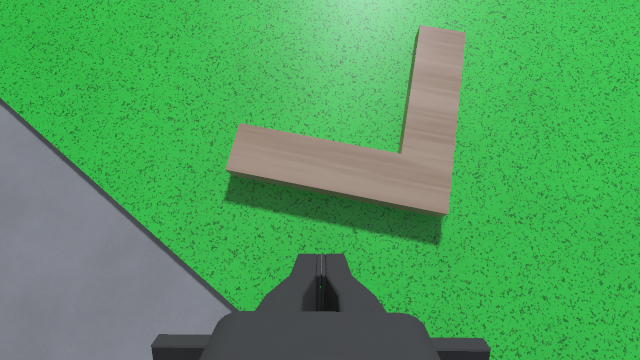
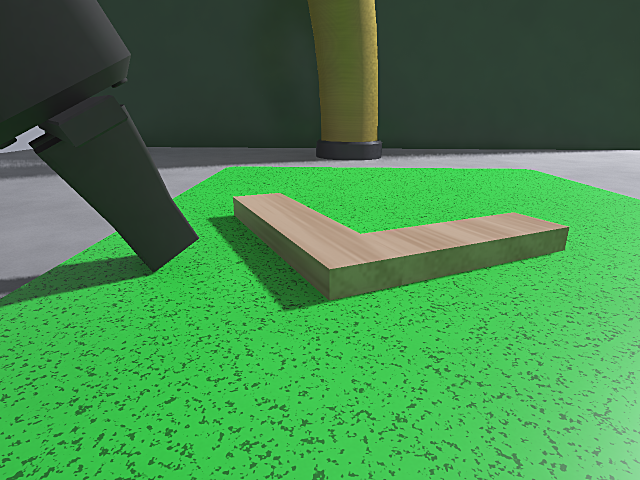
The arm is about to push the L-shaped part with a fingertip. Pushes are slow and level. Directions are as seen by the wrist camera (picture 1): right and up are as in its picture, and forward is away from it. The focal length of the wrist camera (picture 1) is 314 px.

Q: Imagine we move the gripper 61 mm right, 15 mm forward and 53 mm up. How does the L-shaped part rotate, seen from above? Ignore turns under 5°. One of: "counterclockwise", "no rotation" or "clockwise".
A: counterclockwise

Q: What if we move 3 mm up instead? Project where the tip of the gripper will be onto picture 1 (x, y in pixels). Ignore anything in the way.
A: [321, 266]
